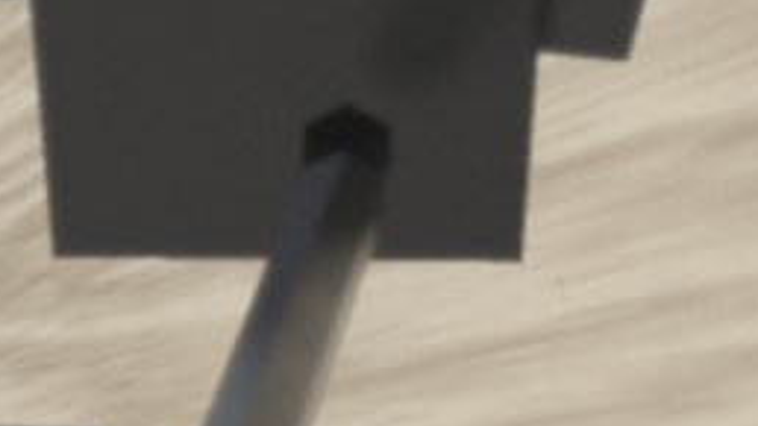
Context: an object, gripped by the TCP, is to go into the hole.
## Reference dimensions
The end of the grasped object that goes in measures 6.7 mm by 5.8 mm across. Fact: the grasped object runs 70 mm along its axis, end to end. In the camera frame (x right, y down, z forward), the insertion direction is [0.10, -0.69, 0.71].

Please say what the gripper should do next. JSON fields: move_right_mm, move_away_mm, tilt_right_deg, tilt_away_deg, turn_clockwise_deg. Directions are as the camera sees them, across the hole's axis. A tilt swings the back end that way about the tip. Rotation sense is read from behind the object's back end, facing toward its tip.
{"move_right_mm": -0.1, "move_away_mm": 2.4, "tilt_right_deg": 10, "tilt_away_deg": 0, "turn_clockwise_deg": -1}

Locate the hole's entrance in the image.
(346, 148)

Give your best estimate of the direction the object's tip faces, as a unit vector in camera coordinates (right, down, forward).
[0.27, -0.68, 0.68]

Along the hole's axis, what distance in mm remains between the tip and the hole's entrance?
9 mm

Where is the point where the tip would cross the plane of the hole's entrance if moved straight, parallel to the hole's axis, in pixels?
(348, 119)

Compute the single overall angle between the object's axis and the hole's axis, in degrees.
10°
